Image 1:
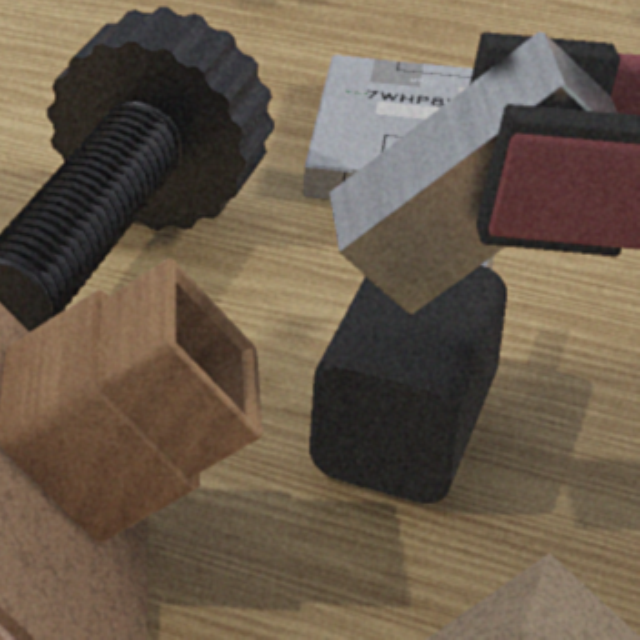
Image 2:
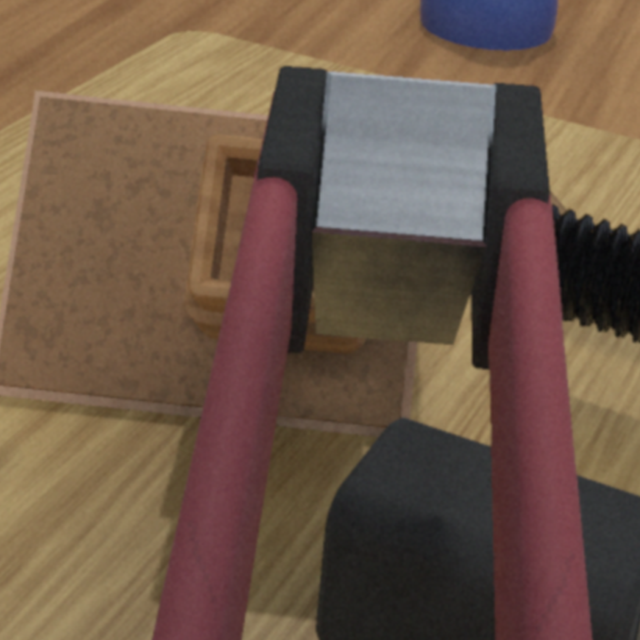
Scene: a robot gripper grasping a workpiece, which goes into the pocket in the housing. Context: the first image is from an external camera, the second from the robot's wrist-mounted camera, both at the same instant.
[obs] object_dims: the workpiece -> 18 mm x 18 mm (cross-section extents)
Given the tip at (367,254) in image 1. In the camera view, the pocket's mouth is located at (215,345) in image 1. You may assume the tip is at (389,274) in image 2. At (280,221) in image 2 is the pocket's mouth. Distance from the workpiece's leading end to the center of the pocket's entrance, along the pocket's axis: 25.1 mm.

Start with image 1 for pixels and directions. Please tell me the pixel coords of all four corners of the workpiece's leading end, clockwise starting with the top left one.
(329,197), (394,254), (406,312), (339,253)
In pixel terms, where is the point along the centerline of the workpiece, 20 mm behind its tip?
(459,186)
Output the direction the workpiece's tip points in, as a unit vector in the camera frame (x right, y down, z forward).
[-0.66, 0.61, 0.43]
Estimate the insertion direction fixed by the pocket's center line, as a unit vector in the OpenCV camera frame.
[-0.74, 0.54, 0.41]
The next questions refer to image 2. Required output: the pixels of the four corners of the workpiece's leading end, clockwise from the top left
(332,208), (457,219), (449,342), (320,331)
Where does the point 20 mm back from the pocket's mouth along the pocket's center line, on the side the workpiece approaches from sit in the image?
(273,192)
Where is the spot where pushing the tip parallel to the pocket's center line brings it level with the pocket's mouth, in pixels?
(386,302)
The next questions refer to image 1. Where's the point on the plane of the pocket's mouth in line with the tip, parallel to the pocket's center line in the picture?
(250,324)
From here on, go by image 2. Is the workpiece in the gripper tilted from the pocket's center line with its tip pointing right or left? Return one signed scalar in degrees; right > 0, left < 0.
-1
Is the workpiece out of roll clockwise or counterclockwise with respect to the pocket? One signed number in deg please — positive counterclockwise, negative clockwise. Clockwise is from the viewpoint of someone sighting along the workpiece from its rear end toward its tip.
1
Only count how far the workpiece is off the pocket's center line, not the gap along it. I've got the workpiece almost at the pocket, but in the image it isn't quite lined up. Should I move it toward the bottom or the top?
top
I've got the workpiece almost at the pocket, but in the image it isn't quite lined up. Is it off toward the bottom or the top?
bottom
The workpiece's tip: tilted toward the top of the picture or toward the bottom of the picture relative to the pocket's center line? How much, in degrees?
6° down
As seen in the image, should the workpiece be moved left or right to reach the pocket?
Left
